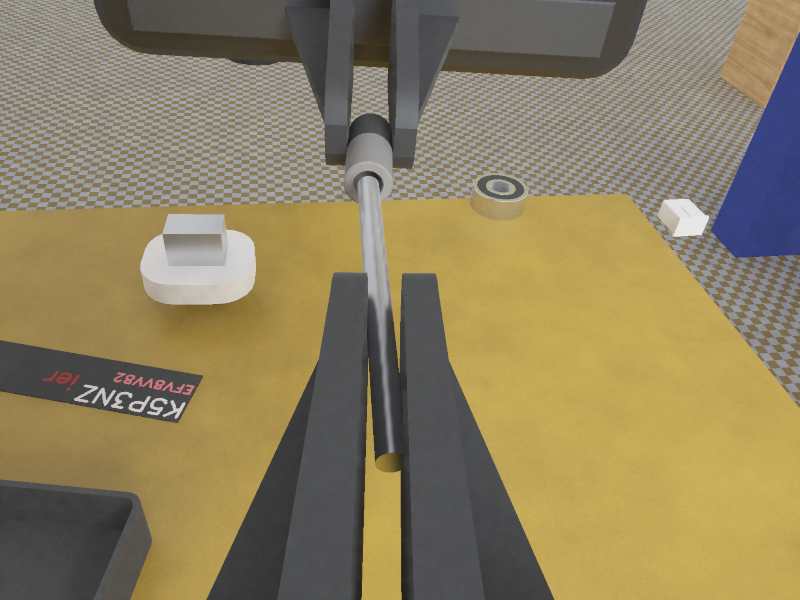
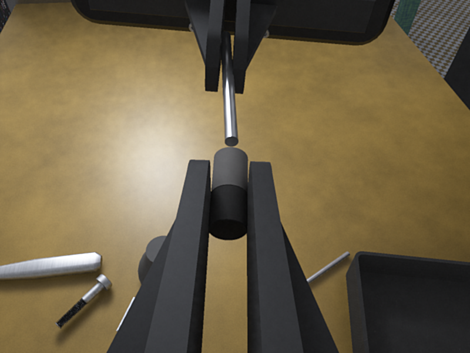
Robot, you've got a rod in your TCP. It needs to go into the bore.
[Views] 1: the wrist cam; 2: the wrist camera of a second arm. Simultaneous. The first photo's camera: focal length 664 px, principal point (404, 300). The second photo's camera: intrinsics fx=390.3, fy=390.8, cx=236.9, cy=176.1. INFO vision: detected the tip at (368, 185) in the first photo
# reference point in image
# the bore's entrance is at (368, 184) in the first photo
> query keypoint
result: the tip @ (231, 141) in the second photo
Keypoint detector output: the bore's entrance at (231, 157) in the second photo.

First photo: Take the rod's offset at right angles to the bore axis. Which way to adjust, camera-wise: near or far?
Far.

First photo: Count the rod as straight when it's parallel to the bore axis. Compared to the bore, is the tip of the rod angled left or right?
Left.

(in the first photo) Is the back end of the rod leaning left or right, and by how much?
Right, 4°

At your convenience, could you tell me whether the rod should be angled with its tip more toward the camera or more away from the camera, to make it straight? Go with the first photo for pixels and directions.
Away

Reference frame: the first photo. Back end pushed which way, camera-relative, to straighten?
Toward the camera.
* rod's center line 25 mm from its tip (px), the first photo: (375, 268)
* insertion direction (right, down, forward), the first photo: [-0.02, -0.61, 0.79]
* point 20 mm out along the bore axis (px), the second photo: (233, 111)
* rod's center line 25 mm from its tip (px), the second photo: (228, 90)
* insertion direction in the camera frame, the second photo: [-0.02, 0.77, -0.64]
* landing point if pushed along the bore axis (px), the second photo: (231, 152)
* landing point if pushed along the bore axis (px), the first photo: (368, 174)

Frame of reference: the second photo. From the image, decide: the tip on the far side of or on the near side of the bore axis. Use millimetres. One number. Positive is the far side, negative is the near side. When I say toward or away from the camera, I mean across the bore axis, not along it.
-2.2

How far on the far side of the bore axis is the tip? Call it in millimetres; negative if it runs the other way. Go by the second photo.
-2.2
